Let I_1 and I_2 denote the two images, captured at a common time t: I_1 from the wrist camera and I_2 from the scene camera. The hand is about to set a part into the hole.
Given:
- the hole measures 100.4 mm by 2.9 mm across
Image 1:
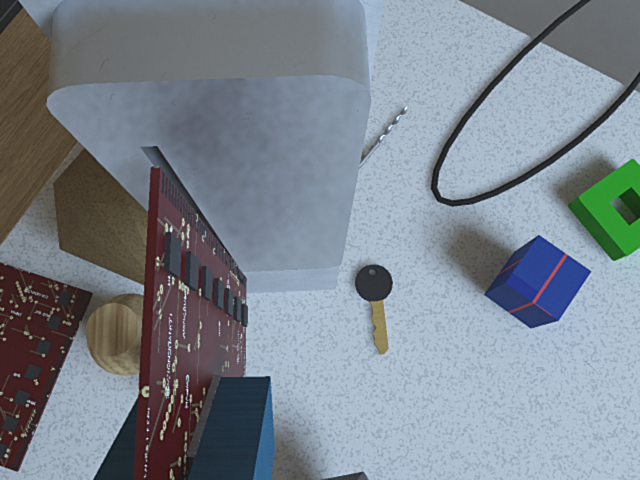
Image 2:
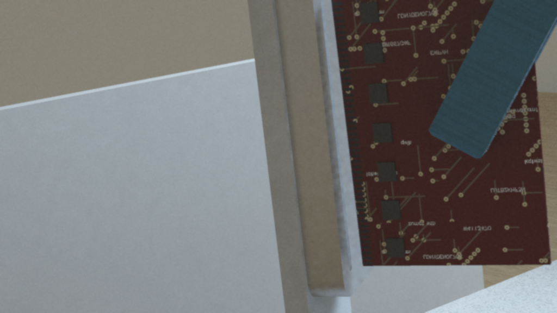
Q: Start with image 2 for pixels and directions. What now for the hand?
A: Move the part 2.2 mm towards the camera. Then push it straight in.
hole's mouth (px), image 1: [205, 227]
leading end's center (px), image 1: [214, 240]
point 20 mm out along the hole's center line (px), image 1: [205, 308]
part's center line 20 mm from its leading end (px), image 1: [212, 322]
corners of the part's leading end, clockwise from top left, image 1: [155, 171], [164, 171], [245, 275], [240, 276]
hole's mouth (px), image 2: [336, 134]
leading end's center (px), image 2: [347, 132]
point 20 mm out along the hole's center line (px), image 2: [391, 131]
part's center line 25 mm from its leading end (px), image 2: [416, 128]
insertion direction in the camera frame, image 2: [-0.94, 0.05, 0.35]
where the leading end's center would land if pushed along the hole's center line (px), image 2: [338, 133]
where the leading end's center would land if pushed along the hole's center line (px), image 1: [214, 226]
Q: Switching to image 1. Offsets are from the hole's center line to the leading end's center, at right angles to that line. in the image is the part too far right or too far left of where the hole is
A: too far right
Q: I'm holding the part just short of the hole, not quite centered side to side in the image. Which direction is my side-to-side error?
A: Rightward.
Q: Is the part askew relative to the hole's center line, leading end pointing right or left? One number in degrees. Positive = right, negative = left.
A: 1
